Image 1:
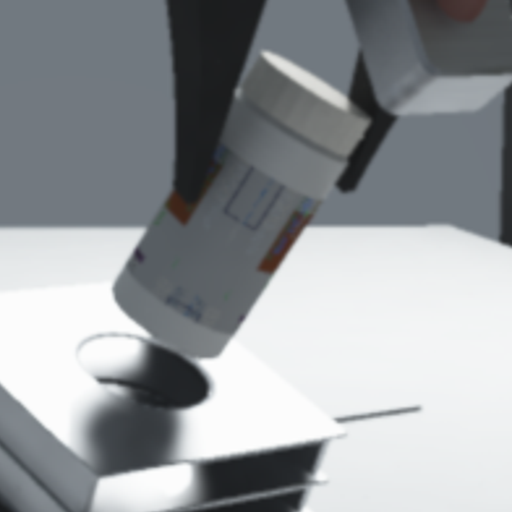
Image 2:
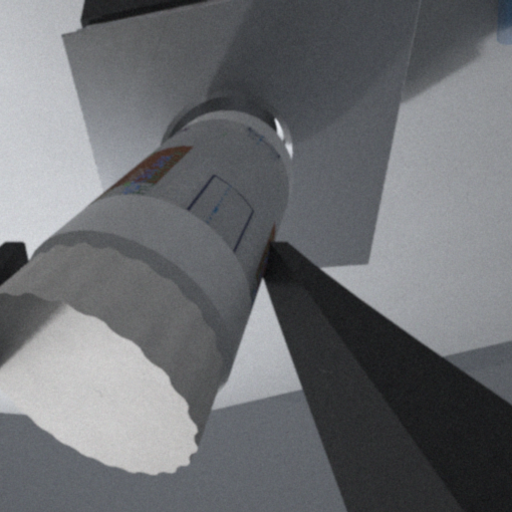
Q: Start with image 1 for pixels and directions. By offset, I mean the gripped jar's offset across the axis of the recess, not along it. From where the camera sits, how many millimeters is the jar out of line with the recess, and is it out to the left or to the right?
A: 0.7 mm, to the right

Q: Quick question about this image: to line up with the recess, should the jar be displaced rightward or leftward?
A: It should be displaced leftward.

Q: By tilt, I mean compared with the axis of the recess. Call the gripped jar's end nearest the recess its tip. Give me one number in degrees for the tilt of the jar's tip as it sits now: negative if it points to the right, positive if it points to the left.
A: +14°

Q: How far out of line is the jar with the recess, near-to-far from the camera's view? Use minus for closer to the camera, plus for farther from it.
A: -1.2 mm

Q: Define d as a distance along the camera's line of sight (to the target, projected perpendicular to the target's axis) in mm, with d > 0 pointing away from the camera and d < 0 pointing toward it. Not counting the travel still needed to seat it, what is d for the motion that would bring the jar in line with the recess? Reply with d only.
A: 1.2

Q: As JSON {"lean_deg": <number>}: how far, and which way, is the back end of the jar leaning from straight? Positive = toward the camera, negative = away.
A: {"lean_deg": -11}

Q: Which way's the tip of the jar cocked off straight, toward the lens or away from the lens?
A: Toward
